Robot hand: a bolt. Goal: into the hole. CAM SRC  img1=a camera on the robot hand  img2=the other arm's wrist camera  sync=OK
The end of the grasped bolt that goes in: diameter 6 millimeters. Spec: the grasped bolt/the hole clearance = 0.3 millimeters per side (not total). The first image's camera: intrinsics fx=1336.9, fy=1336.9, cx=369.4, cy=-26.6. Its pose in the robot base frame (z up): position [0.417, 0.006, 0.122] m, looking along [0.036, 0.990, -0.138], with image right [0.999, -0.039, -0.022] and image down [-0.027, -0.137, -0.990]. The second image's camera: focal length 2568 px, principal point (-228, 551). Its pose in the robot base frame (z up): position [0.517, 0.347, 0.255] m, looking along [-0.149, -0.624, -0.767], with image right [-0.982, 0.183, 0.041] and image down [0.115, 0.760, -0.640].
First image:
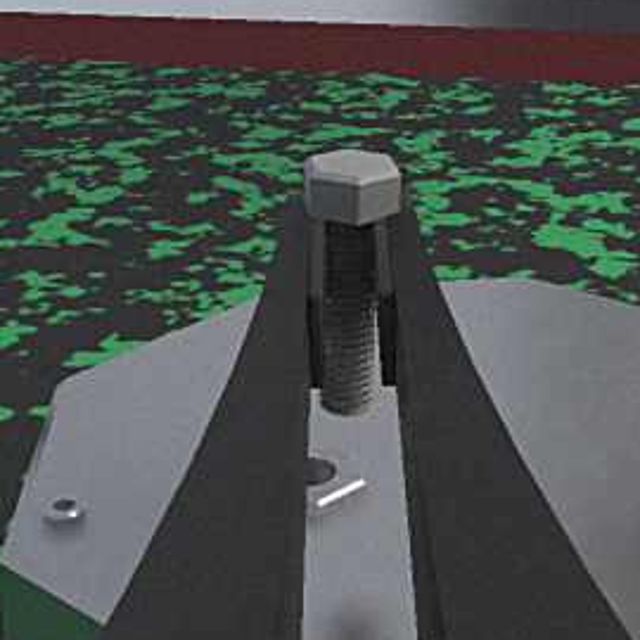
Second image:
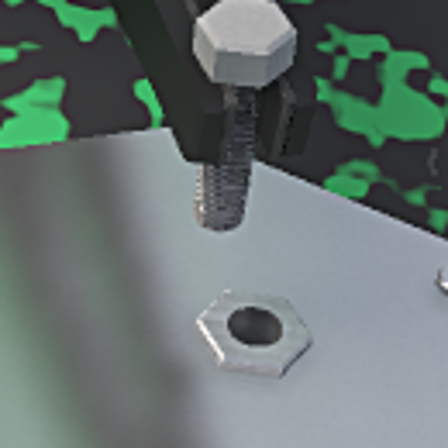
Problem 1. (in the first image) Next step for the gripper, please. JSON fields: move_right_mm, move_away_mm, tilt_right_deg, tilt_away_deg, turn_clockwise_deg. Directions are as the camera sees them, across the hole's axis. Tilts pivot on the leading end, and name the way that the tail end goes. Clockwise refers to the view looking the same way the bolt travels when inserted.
{"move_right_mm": -4.4, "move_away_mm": 7.1, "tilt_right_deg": -3, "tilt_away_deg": 2, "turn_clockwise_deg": 0}
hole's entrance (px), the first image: (308, 471)
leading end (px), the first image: (345, 404)
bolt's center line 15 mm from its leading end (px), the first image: (349, 273)
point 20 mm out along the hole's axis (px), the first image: (303, 305)
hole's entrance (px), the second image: (255, 326)
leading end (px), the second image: (218, 216)
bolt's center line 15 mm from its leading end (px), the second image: (233, 112)
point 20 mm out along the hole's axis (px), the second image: (288, 199)
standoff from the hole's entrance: 11.5 mm
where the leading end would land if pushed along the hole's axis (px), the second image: (201, 288)
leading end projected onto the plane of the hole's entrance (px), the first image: (348, 503)
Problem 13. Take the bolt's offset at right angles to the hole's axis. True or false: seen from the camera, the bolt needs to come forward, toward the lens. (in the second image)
True
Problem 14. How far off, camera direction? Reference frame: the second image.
4.3 mm too far from the camera.
